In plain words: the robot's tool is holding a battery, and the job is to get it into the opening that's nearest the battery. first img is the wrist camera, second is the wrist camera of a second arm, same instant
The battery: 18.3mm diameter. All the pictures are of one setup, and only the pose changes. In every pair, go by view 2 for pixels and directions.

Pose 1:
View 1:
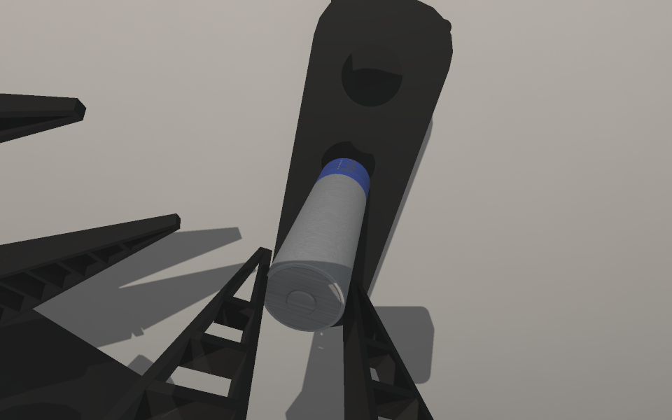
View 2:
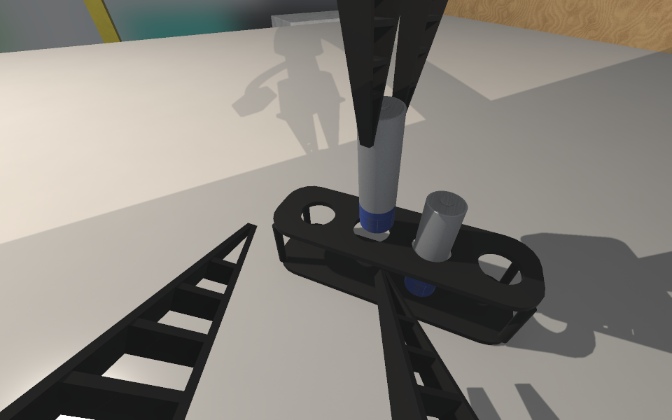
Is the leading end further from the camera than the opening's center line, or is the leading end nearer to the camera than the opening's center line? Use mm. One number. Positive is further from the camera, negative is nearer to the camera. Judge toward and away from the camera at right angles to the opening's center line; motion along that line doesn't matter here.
-1

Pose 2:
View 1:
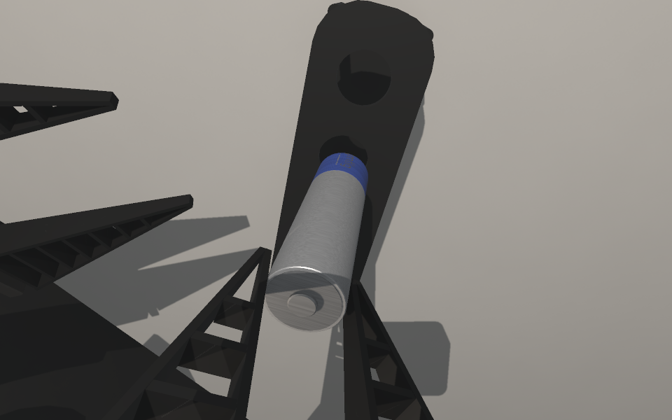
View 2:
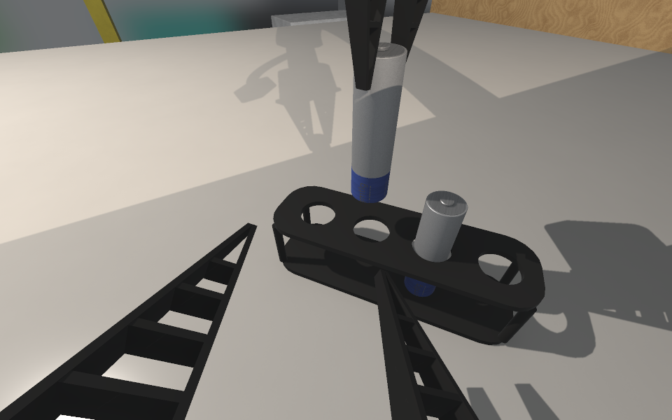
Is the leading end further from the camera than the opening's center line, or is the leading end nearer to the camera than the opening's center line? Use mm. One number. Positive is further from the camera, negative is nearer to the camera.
+2

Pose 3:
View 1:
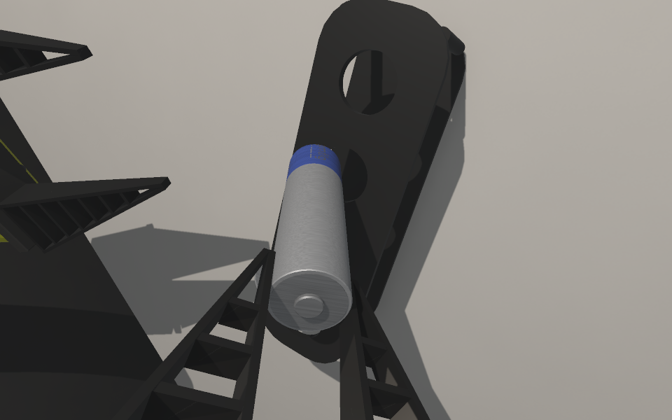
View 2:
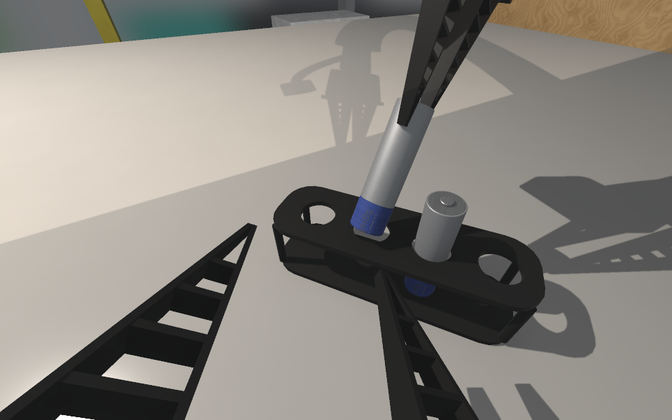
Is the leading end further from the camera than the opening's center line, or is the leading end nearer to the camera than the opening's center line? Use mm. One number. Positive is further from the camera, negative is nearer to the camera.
-7
